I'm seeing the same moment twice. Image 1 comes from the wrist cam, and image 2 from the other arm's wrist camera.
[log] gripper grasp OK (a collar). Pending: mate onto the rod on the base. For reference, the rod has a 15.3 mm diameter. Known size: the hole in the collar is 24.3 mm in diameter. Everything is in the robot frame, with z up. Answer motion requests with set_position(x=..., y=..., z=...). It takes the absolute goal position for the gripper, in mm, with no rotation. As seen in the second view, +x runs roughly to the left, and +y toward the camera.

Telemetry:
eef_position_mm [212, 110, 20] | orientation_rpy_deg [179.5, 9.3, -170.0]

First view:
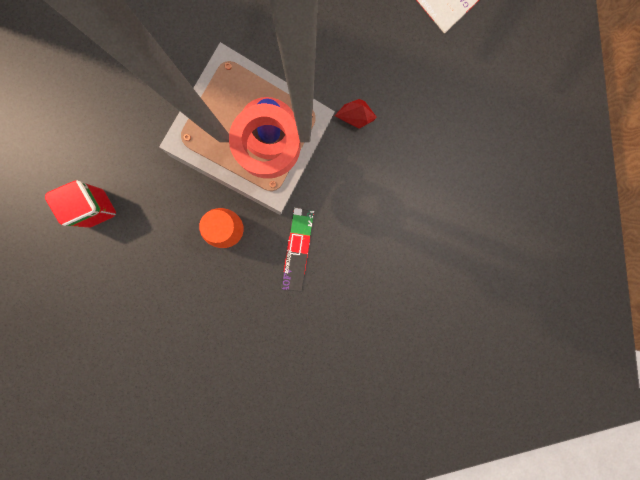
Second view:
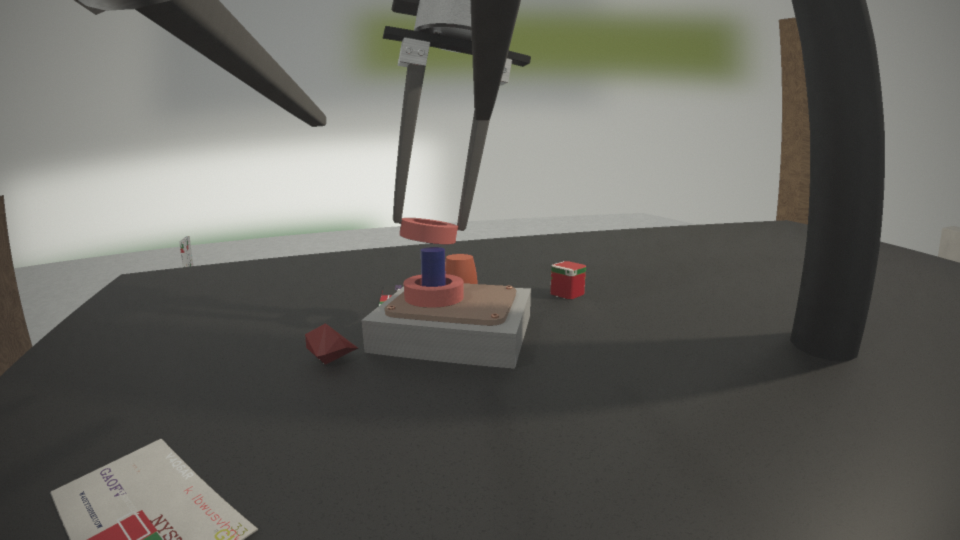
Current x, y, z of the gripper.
[212, 110, 20]
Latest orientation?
[179.5, 9.3, -170.0]
